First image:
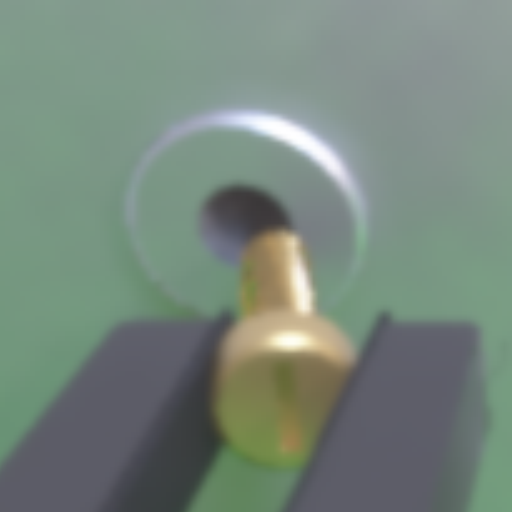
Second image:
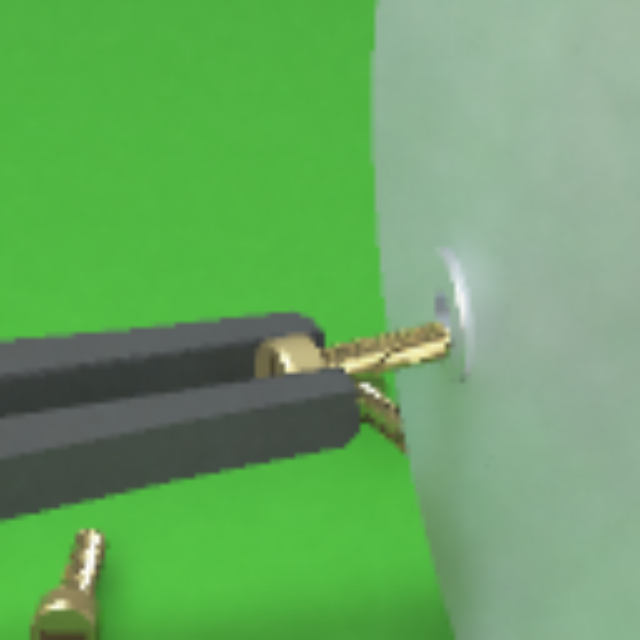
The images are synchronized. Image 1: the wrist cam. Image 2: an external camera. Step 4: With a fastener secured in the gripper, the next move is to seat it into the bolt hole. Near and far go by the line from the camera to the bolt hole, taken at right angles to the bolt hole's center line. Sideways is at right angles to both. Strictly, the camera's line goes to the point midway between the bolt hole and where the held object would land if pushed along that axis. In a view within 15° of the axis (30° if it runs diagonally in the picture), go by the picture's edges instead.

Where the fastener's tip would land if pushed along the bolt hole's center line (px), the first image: x=278, y=257
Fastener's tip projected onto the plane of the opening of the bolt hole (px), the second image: x=447, y=339
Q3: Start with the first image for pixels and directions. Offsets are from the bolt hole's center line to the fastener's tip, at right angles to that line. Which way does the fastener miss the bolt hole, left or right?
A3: right
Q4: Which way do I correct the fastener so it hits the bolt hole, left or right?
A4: left
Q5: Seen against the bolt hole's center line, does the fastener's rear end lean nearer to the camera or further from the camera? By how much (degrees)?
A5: 13° nearer
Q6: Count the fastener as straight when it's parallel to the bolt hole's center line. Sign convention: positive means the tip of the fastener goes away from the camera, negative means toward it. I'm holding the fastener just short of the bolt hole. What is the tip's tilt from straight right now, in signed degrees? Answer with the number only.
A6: 13
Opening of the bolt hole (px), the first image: x=245, y=227
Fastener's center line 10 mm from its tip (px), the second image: x=359, y=358
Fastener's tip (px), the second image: x=441, y=340
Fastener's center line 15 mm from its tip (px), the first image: x=283, y=364
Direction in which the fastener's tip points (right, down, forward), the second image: [0.79, -0.13, 0.60]
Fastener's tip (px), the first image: x=275, y=262
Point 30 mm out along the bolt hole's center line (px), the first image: x=77, y=493
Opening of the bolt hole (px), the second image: x=443, y=315
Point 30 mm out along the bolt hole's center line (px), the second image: x=157, y=355
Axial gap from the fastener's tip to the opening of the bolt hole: 1 mm
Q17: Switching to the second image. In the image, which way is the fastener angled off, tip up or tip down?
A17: Tip up
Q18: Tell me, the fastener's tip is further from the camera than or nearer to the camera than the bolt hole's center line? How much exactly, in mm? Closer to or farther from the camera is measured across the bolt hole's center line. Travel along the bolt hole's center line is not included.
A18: 1 mm nearer
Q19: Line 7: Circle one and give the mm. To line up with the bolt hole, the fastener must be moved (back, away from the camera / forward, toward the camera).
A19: Back, away from the camera, 1 mm
